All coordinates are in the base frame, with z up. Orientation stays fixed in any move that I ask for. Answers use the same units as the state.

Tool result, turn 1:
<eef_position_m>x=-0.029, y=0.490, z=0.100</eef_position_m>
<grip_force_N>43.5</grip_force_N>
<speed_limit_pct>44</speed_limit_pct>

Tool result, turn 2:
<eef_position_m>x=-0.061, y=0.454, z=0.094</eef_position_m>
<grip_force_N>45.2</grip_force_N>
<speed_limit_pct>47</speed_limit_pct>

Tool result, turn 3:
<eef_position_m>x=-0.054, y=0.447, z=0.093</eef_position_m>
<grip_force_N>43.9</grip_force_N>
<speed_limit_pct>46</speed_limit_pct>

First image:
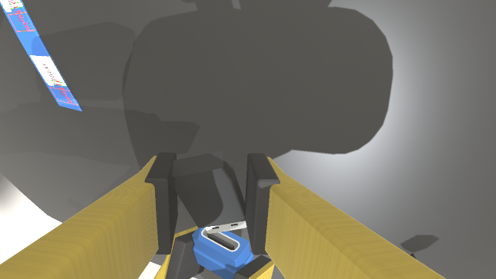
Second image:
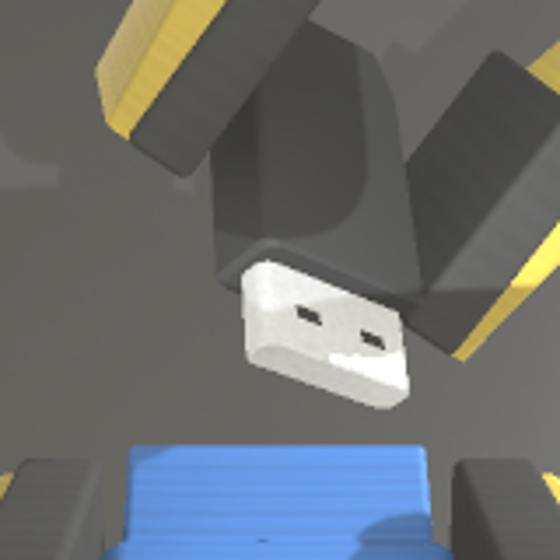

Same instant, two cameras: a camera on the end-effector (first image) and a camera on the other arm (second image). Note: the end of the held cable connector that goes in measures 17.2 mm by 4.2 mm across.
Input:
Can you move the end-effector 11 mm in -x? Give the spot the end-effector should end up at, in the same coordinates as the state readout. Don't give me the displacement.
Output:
x=-0.065, y=0.447, z=0.093

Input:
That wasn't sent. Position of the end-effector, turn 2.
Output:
x=-0.061, y=0.454, z=0.094
